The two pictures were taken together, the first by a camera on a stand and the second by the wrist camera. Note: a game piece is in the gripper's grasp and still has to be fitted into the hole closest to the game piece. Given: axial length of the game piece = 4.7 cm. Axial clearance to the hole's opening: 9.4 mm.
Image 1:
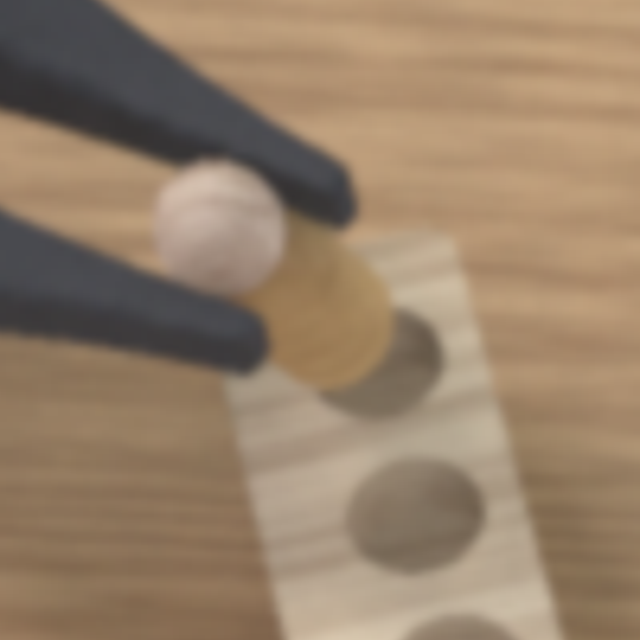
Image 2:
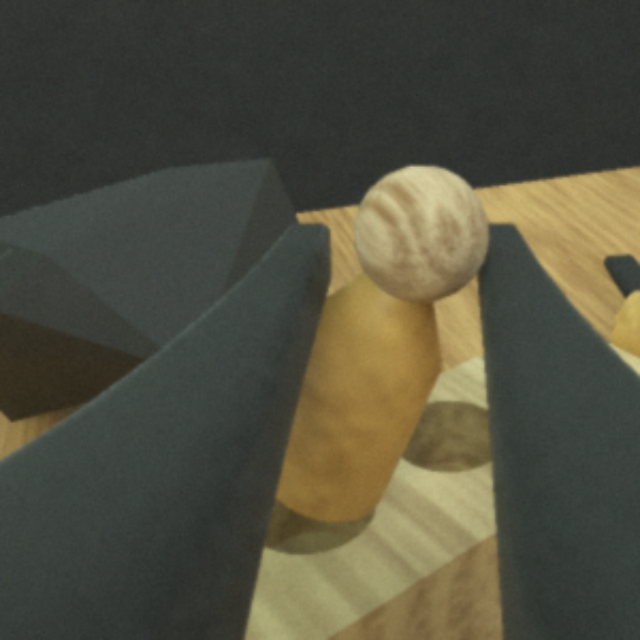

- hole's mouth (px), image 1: (376, 361)
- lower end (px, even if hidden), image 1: (331, 323)
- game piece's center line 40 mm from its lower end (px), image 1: (214, 226)
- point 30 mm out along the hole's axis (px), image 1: (342, 226)
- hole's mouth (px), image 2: (310, 505)
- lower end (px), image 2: (320, 469)
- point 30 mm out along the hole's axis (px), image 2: (301, 320)
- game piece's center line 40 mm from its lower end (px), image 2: (424, 226)
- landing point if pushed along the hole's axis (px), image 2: (323, 525)
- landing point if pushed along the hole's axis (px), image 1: (342, 364)
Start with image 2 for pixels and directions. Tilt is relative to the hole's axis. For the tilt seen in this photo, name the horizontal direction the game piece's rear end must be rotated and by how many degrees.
Left, 20°
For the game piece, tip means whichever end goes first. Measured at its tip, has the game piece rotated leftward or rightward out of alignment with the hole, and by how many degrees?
Leftward, 20°
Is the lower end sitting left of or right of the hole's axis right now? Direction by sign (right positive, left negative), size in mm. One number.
1.6
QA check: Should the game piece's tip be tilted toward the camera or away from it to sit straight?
The tip should be tilted 8° toward the camera.
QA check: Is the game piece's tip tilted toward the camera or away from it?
The tip is tilted 8° away from the camera.
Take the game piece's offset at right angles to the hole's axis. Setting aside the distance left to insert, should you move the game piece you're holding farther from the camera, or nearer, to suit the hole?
Farther
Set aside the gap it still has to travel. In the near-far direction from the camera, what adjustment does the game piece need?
Move it farther from the camera.
